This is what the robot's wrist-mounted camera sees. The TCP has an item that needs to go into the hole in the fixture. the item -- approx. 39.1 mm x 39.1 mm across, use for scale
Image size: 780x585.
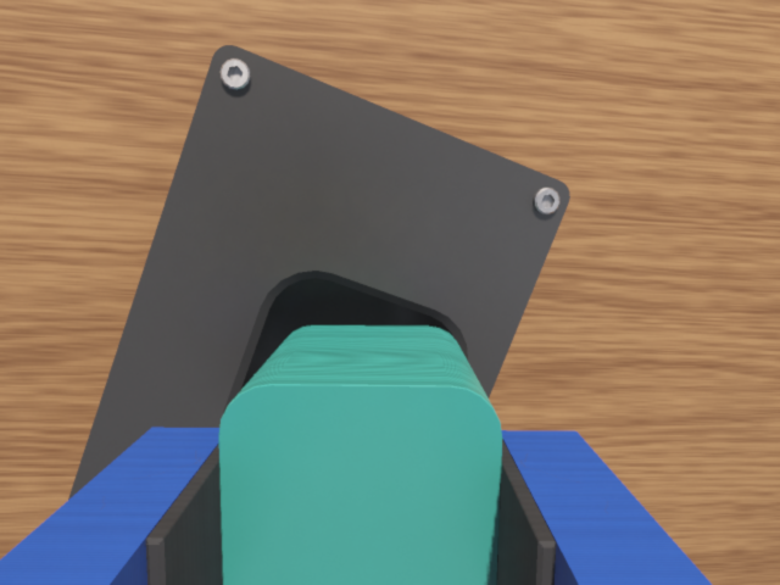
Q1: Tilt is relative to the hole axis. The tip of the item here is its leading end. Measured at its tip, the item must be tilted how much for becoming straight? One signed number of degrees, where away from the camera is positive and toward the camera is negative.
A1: -4°
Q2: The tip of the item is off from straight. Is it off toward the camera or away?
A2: away
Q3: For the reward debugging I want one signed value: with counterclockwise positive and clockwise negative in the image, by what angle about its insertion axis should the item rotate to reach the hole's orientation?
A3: -20°
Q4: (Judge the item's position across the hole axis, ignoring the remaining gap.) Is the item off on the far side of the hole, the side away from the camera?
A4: Yes
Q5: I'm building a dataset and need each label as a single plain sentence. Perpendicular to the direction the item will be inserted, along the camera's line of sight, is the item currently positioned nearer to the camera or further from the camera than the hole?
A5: It is positioned further from the camera.
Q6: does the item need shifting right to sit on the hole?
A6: no
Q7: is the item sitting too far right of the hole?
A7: yes
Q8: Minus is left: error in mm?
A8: 4.1 mm
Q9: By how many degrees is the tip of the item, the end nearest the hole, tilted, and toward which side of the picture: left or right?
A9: 7° to the right
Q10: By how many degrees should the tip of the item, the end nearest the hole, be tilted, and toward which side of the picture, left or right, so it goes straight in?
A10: 7° to the left
